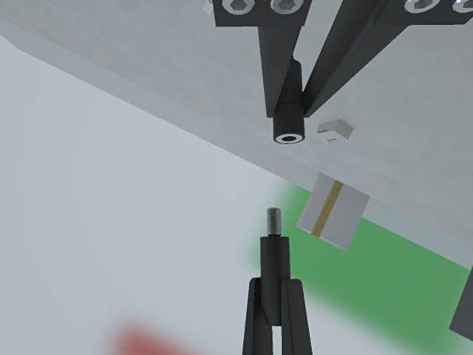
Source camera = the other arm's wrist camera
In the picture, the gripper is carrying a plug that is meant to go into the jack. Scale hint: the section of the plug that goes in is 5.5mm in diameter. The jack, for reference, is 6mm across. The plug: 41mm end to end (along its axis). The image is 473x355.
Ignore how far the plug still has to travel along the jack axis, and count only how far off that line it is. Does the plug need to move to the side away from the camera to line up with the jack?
No

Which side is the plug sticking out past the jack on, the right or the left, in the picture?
left

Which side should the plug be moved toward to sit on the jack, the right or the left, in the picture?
right

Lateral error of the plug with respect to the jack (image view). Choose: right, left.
Left
